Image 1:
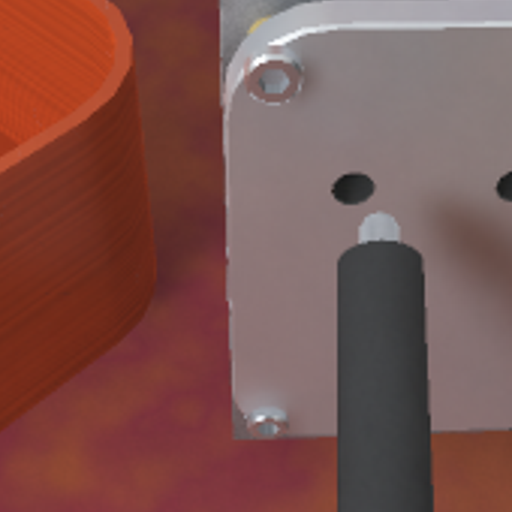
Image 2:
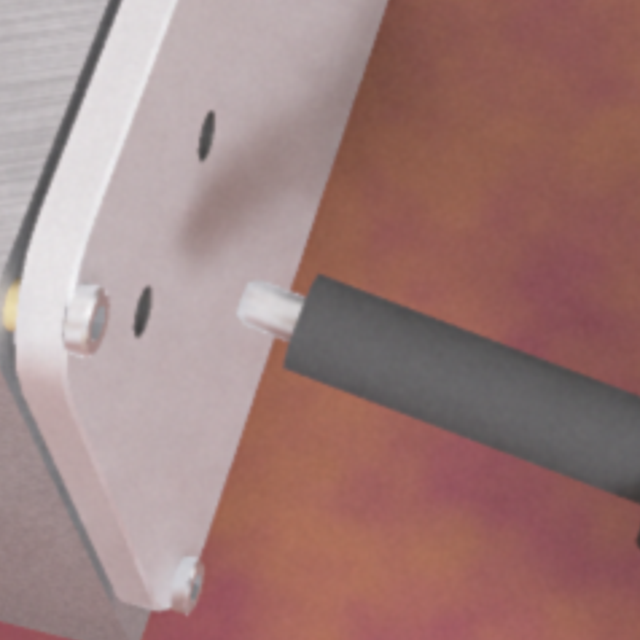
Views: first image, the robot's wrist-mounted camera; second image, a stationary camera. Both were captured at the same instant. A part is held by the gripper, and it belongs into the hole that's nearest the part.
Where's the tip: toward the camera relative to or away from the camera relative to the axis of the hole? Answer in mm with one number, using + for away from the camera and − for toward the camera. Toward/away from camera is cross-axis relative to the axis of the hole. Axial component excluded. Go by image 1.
-4
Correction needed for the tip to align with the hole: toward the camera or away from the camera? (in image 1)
away
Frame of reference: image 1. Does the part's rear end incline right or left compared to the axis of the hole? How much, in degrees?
6° left
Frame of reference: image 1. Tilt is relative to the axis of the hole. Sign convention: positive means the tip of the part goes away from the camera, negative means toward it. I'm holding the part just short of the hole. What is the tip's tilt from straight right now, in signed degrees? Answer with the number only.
-9
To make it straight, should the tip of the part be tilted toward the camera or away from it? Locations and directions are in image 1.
The tip should be tilted 9° away from the camera.
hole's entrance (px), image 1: (353, 189)
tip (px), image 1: (379, 221)
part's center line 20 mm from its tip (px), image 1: (382, 374)
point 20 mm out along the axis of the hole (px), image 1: (369, 311)
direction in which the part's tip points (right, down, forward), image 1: [0.01, -0.91, 0.41]
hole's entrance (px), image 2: (143, 312)
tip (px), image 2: (243, 298)
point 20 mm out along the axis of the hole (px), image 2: (337, 357)
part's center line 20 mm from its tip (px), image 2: (437, 373)
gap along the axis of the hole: 10 mm
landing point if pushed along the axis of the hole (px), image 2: (141, 275)
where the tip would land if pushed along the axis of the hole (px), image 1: (370, 160)
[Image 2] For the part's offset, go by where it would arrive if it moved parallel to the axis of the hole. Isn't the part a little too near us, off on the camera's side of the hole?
Yes
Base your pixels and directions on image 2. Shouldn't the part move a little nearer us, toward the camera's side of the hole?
No
